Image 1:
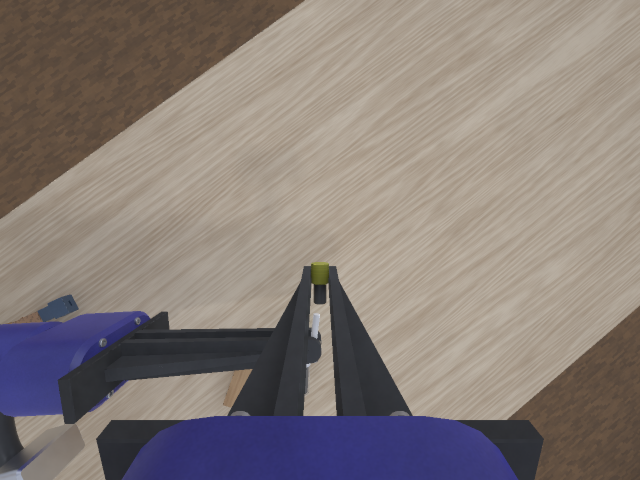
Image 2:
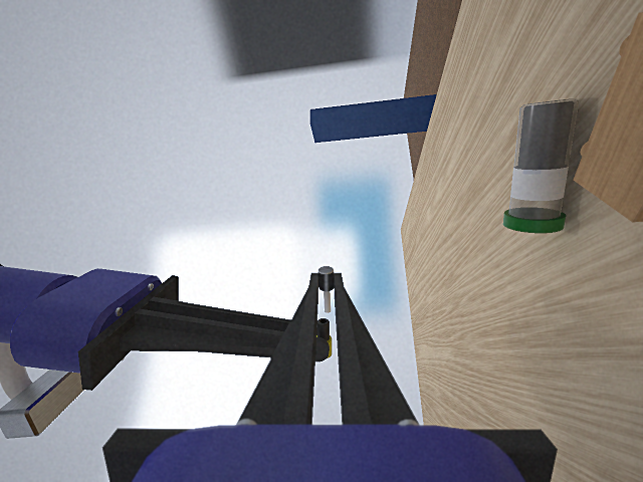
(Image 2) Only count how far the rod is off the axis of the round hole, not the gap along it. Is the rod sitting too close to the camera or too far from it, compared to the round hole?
Too close
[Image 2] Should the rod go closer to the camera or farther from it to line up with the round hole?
Farther
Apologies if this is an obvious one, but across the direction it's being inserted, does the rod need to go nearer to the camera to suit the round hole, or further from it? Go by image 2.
further
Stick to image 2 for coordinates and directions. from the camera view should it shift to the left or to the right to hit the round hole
to the left
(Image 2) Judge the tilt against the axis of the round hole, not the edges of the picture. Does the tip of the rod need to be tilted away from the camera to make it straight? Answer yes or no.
no
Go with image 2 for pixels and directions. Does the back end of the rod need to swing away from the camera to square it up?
Yes
